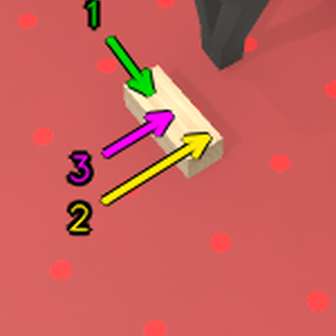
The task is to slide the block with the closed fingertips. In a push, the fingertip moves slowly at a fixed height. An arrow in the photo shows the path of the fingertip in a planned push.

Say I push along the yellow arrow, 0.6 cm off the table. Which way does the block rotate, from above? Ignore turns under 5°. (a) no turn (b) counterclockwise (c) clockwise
b

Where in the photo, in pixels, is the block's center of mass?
[172, 121]

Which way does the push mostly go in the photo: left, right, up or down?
right
